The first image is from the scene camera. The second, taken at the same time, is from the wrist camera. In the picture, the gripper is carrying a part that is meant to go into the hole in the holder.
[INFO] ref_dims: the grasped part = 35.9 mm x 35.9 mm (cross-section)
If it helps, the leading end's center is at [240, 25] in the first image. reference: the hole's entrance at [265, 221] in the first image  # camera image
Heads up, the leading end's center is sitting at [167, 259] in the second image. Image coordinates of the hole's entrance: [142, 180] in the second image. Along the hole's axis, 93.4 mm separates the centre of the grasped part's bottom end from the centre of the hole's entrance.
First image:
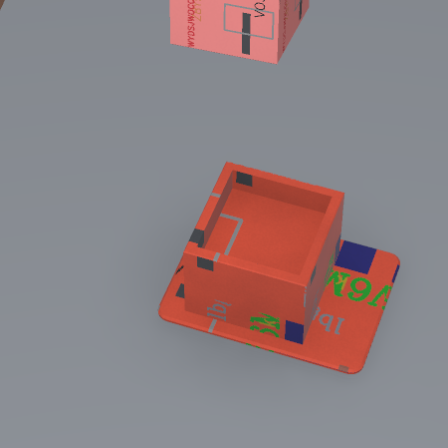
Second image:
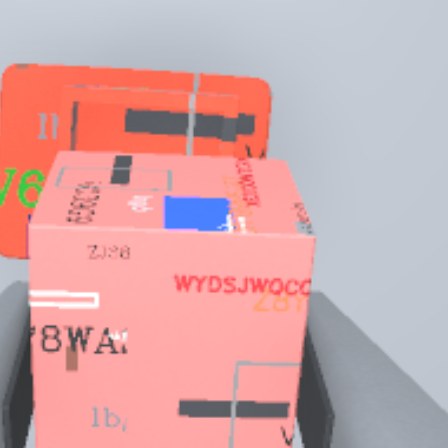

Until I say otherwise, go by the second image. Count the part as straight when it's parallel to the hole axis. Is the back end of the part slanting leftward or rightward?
It slants rightward.
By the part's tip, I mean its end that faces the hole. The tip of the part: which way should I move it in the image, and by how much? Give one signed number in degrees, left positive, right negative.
-2.4°
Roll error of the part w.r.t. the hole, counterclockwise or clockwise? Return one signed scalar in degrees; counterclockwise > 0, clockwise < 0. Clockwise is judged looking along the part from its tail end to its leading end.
1.0
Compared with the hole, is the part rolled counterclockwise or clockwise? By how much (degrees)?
1.0° counterclockwise
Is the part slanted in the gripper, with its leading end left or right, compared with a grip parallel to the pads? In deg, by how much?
0.0°
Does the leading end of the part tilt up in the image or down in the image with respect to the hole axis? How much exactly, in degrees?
11.1° up
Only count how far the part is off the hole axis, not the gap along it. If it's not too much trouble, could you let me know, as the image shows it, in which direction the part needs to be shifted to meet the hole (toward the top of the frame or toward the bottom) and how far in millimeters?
Toward the top of the frame, 2.9 mm
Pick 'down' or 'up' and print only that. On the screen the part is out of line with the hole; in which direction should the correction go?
up
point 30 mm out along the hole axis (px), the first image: [266, 167]
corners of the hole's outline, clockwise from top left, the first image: [232, 169], [332, 196], [299, 275], [196, 246]
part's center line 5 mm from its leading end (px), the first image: [241, 12]
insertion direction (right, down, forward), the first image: [0.00, 0.63, 0.78]
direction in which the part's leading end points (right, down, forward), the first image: [-0.01, 0.77, 0.64]
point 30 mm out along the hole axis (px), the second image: [133, 195]
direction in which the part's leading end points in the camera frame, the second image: [-0.11, -0.46, 0.88]
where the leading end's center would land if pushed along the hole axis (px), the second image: [184, 191]
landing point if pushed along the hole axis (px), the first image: [238, 209]
